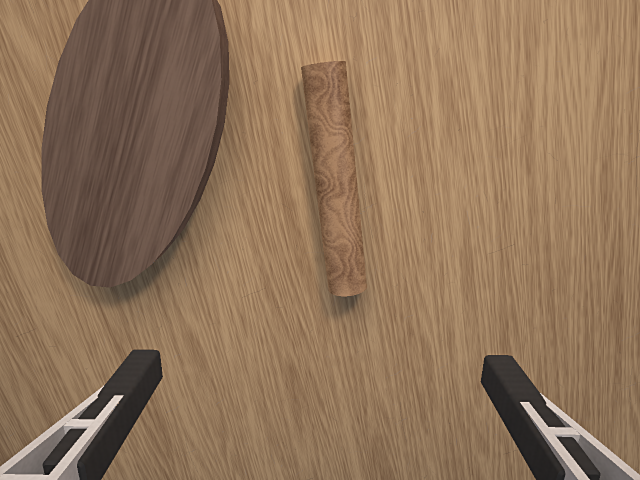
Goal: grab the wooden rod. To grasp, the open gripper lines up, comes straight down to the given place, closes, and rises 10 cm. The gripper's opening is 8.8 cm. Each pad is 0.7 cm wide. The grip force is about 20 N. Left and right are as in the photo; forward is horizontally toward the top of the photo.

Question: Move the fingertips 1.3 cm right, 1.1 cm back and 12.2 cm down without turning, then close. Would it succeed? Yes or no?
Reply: No

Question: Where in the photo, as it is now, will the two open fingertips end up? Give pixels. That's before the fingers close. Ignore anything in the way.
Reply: (267, 255) and (424, 257)

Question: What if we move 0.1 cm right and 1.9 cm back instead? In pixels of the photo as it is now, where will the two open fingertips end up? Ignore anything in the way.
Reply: (171, 419) and (477, 424)

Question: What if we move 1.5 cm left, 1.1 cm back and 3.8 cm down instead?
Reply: (164, 330) and (402, 334)

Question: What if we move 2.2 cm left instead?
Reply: (82, 363) and (401, 368)

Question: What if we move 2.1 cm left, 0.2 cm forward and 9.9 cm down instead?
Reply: (193, 244) and (369, 247)
